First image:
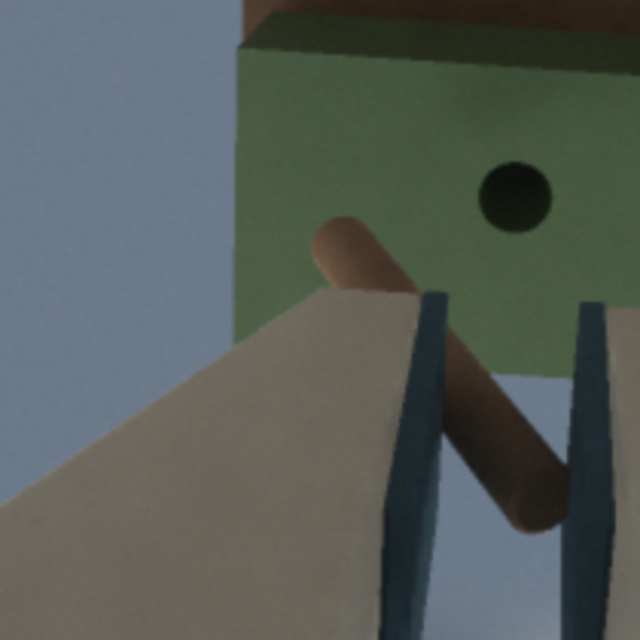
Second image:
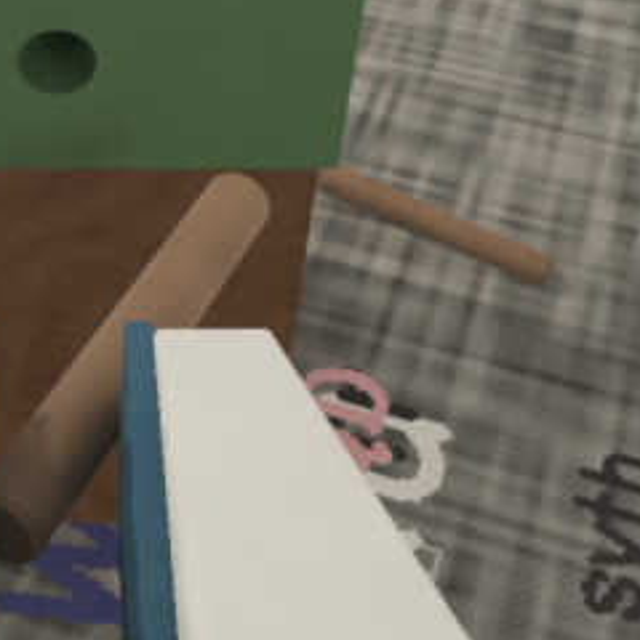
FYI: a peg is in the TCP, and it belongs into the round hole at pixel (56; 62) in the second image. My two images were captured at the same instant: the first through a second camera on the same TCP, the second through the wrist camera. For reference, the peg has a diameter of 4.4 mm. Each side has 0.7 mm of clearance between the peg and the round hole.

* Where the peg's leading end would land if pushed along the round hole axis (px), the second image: (220, 64)
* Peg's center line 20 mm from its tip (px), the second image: (115, 373)
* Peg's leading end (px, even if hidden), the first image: (339, 242)
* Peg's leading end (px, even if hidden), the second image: (239, 199)
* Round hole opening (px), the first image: (515, 197)
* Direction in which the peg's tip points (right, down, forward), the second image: [0.44, -0.46, 0.77]
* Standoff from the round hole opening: 14.9 mm
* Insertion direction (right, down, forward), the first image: [0.00, -0.31, 0.95]
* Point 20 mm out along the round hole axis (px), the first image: (509, 278)

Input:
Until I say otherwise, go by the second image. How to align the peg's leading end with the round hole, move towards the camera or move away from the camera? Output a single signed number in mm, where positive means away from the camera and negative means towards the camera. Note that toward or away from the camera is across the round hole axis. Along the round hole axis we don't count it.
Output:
-1.3

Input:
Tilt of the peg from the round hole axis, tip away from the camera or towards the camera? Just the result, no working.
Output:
Away
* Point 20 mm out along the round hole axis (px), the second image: (57, 250)
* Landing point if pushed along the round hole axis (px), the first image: (361, 185)

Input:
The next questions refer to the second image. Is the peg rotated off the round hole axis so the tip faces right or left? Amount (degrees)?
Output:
25 deg right

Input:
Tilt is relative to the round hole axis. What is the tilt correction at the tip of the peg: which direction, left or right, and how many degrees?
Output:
Left, 25°

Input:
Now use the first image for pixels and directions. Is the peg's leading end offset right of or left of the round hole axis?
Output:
Left

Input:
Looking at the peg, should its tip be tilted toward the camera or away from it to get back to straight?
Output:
away

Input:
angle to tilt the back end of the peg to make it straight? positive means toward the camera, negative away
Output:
+4°
